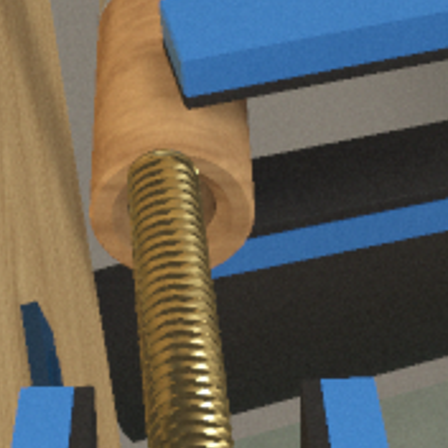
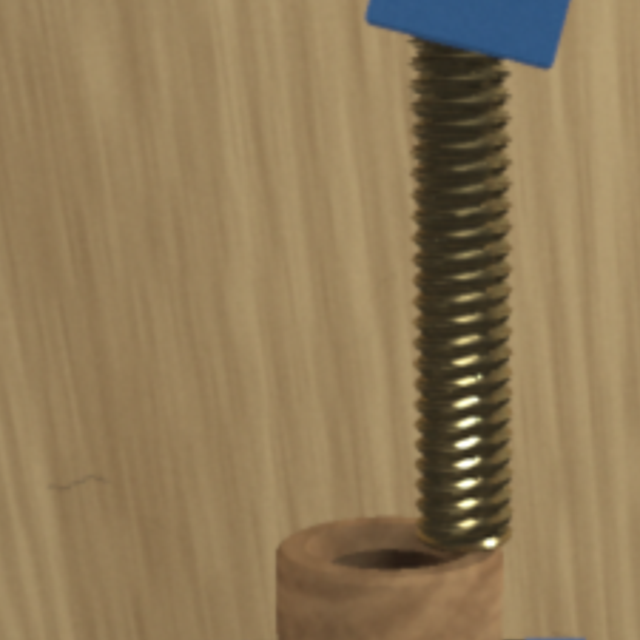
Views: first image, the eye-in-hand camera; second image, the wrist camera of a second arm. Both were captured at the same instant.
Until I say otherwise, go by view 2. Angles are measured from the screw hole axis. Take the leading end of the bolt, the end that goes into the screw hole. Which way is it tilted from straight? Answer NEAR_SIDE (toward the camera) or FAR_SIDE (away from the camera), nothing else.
FAR_SIDE

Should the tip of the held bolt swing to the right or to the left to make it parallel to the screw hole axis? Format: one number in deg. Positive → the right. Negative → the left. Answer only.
-1.0
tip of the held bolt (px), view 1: [162, 175]
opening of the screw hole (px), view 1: [172, 216]
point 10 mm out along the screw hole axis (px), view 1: [173, 296]
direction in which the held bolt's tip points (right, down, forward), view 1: [-0.09, -0.64, 0.77]
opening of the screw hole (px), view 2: [389, 545]
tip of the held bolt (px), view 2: [464, 538]
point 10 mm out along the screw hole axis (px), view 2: [388, 383]
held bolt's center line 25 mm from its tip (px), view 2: [460, 124]
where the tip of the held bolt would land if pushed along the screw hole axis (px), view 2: [464, 543]
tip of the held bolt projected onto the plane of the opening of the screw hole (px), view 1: [162, 173]

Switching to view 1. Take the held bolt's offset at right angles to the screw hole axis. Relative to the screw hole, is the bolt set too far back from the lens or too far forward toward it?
Too far forward toward the lens, 4.5 mm.

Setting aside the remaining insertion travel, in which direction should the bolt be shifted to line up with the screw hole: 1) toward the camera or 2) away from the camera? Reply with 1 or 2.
2
